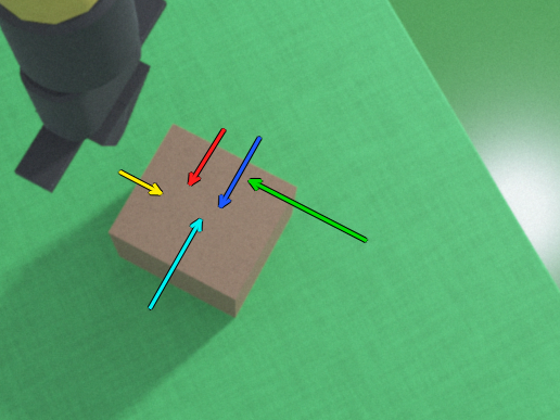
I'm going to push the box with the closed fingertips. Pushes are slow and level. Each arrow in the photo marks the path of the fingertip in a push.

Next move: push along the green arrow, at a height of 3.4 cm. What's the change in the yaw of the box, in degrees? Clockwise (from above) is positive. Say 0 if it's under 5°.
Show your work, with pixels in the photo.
The push goes from [365, 240] to [250, 181].
In the photo, it goes mostly left.
The center of mass is at [204, 223].
The push's line passes above the center of mass.
Pushing left, above the center of mass, turns it counterclockwise.
Answer: -26
